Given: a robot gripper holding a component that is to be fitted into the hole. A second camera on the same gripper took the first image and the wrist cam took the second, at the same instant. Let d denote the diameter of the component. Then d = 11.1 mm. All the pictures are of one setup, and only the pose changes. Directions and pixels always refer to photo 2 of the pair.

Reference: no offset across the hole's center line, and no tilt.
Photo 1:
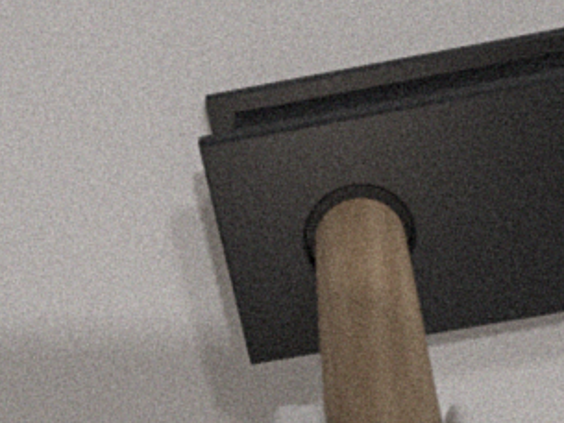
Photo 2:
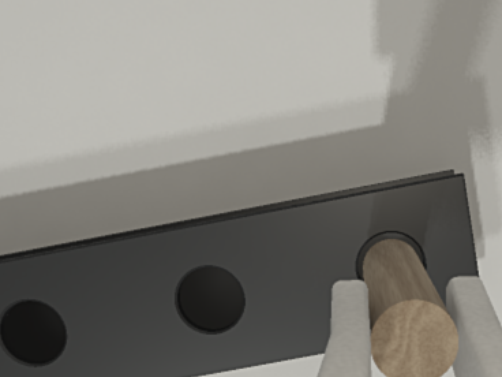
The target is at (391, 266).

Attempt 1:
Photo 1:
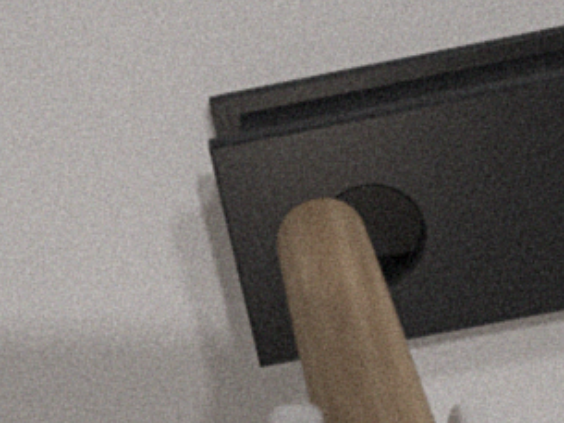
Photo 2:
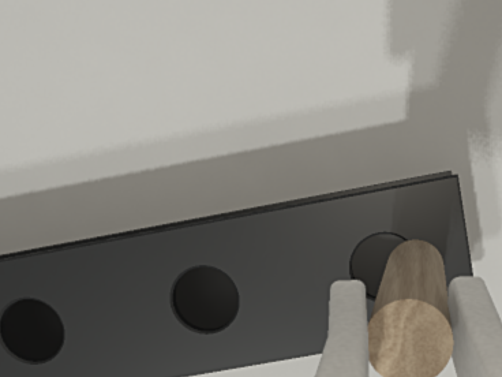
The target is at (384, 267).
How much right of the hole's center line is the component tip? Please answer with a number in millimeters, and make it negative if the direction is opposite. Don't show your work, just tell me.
6
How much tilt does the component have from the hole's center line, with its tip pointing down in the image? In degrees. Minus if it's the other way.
0.1
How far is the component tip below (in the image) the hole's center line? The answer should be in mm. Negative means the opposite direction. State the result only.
0
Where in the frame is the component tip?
(415, 268)
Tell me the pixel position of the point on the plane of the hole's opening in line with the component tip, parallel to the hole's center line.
(415, 267)
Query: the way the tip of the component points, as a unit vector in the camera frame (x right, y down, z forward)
[0.08, -0.25, 0.96]

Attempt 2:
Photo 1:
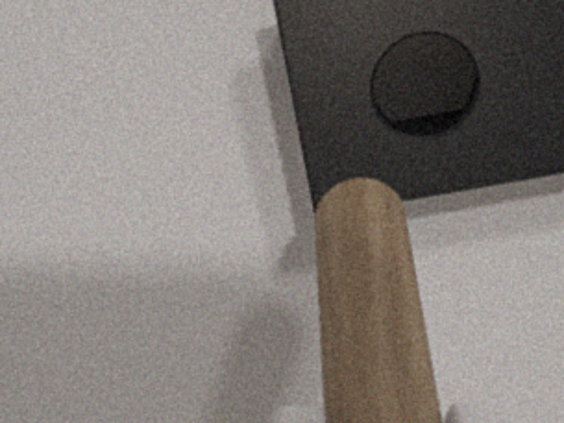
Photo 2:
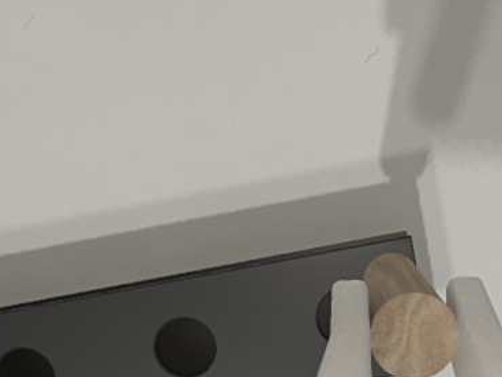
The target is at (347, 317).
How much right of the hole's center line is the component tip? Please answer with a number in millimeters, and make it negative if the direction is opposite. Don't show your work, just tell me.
9
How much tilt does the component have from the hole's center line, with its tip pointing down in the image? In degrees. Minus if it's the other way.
0.0
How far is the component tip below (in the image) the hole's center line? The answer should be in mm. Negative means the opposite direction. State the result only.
-10
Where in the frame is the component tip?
(391, 281)
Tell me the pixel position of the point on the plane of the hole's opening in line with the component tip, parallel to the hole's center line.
(387, 272)
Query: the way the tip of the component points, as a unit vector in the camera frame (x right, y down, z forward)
[-0.01, -0.20, 0.98]

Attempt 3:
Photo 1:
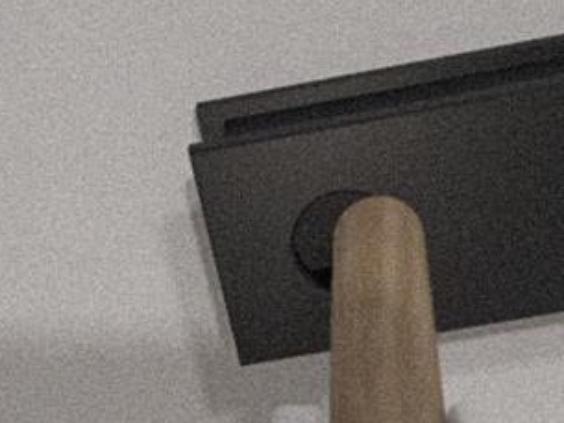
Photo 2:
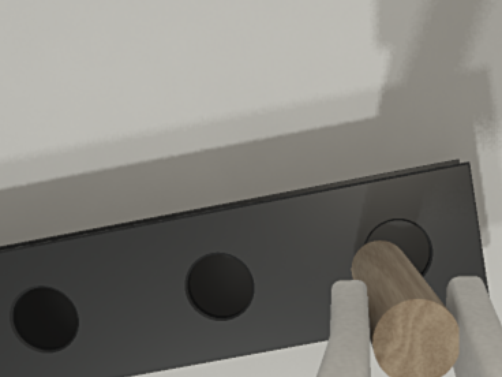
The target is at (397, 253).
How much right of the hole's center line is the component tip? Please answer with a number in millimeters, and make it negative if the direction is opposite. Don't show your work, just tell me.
-4
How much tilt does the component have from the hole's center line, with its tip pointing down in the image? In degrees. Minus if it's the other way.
0.4
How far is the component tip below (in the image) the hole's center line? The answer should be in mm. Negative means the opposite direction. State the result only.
2
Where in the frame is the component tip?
(379, 268)
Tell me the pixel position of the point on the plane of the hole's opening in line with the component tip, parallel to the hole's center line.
(379, 265)
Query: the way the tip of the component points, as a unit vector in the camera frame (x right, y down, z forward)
[-0.05, -0.25, 0.97]

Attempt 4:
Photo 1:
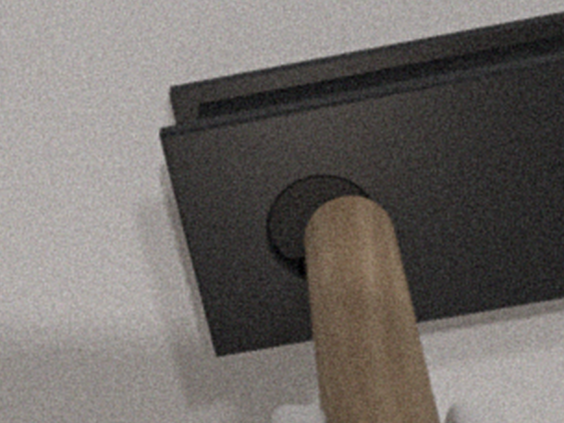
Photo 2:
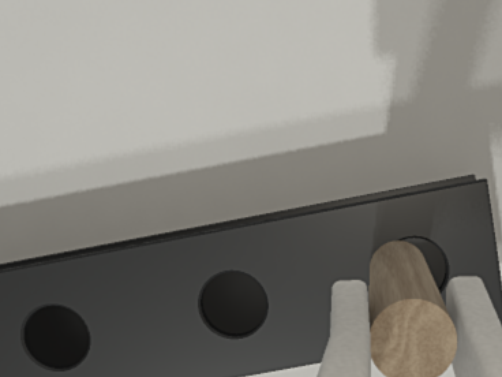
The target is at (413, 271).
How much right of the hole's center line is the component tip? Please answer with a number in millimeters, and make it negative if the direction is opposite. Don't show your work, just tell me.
-3
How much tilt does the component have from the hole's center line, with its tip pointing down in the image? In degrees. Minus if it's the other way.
0.4
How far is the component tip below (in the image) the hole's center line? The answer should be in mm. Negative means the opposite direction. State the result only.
-1
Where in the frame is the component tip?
(397, 269)
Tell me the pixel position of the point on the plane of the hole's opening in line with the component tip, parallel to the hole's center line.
(397, 268)
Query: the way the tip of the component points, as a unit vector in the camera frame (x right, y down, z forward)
[0.02, -0.25, 0.97]

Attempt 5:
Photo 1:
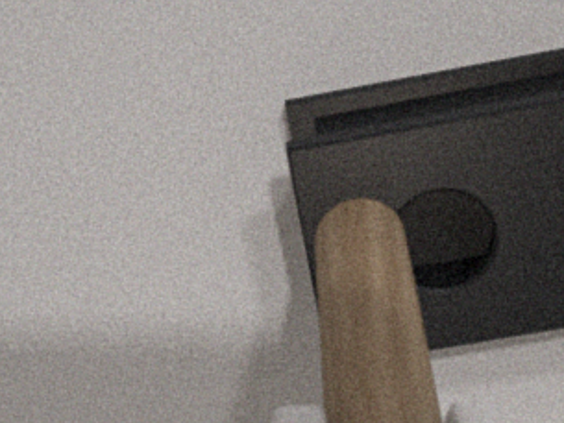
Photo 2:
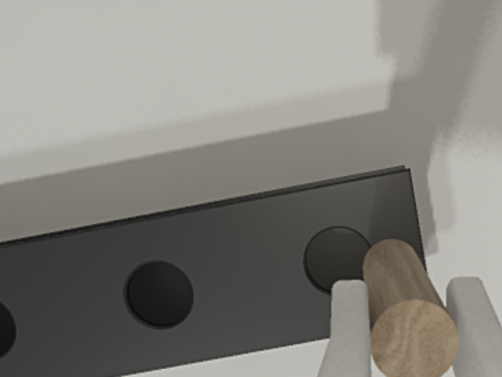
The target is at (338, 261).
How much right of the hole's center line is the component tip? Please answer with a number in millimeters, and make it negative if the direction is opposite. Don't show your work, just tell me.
10
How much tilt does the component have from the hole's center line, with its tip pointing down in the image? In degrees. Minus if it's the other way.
0.0
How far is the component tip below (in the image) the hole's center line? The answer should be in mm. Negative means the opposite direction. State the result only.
1
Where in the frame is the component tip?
(391, 267)
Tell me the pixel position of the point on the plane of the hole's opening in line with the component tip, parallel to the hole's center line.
(390, 266)
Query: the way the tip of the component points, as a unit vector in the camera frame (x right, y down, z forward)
[-0.01, -0.25, 0.97]
